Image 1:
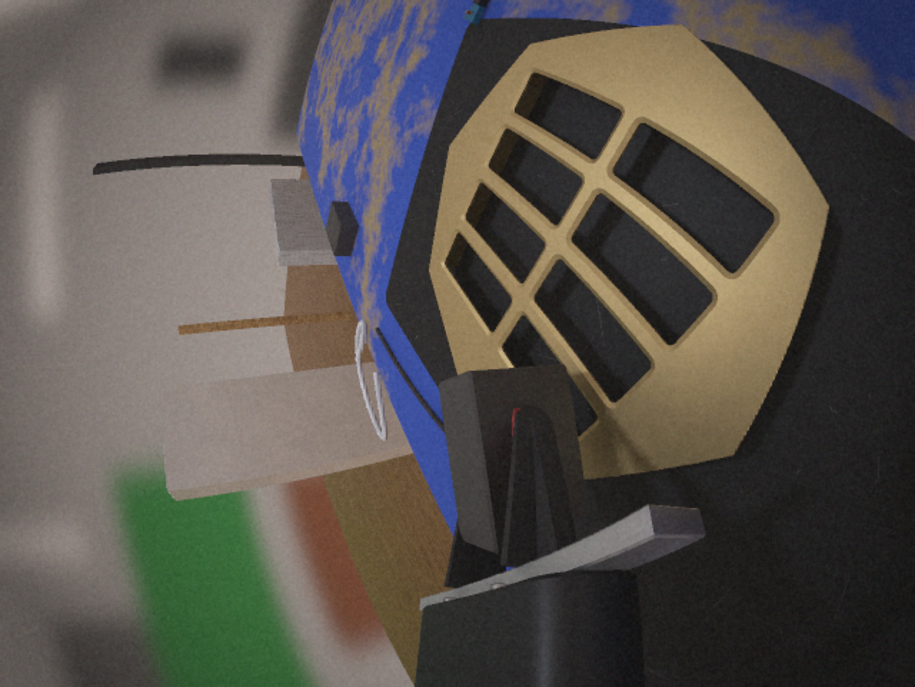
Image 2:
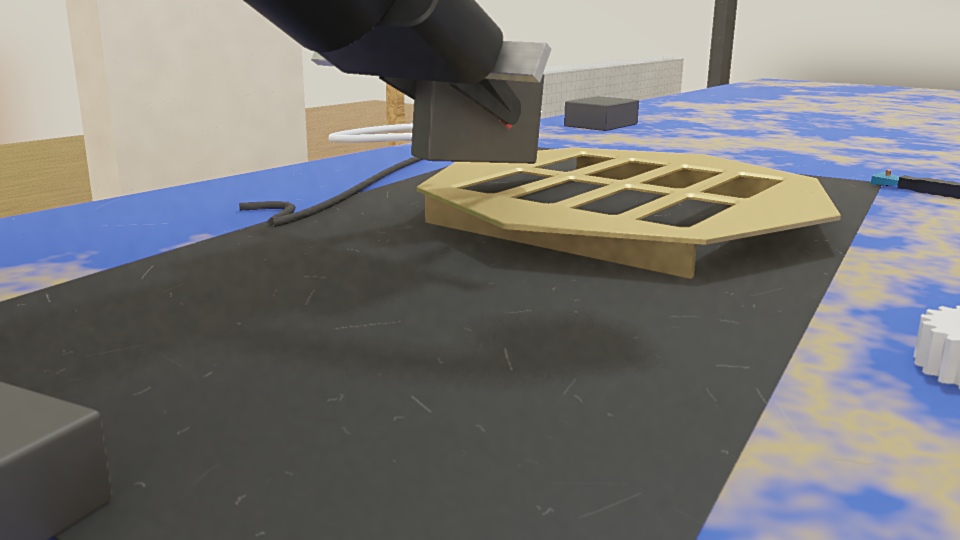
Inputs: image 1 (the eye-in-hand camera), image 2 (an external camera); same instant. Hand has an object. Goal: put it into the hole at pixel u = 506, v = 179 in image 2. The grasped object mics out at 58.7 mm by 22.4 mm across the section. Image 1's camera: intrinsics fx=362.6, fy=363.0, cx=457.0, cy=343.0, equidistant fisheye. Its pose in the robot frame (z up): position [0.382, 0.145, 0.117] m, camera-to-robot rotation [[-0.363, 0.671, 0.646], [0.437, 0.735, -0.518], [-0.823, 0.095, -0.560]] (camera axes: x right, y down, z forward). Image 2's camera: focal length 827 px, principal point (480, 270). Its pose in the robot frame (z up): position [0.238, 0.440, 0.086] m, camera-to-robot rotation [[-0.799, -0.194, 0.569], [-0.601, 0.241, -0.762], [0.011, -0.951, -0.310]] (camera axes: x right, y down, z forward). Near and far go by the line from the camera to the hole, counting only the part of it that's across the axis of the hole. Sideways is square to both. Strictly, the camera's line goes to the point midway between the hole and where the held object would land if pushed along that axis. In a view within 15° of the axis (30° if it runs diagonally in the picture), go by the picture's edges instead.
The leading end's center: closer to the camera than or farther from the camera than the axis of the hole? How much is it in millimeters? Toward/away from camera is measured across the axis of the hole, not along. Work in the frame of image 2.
closer, 25.0 mm

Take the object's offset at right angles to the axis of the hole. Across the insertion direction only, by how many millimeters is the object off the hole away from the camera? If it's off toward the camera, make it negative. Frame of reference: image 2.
-25.0 mm

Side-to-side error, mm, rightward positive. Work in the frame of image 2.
-16.5 mm

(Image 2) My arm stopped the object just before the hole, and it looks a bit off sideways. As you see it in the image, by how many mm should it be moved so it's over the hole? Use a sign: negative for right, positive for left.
-16.5 mm

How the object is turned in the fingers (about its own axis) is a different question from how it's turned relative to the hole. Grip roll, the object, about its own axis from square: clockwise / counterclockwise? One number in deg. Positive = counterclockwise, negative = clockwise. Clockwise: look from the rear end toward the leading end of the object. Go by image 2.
-27

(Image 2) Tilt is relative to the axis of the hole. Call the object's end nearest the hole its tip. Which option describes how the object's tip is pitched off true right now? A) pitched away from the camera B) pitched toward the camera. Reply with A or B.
B

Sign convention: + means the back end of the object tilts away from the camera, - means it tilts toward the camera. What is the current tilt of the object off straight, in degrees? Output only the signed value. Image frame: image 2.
+5

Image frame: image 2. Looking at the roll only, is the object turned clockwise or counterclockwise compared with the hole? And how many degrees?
clockwise, 27°

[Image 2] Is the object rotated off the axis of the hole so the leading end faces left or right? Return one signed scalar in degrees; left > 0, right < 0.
4

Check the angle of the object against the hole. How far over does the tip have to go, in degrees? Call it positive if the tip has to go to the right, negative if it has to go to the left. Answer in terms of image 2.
+4°

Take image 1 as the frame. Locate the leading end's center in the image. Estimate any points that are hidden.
(559, 441)

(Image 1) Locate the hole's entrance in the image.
(543, 379)

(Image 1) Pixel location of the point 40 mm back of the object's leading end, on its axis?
(474, 462)

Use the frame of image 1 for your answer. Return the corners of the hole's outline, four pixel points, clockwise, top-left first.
(521, 312), (597, 418), (564, 448), (498, 347)

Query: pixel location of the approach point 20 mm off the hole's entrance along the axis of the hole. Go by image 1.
(511, 387)

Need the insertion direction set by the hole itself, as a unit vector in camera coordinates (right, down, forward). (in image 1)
[0.82, -0.09, 0.56]

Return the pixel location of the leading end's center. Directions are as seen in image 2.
(474, 159)

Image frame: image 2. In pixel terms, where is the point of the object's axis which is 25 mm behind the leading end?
(478, 107)

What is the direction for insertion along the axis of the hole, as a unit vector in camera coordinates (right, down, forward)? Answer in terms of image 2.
[-0.01, 0.95, 0.31]

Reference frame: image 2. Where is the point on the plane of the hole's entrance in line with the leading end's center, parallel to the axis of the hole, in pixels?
(473, 189)

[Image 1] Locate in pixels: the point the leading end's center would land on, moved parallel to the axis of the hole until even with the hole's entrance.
(581, 432)
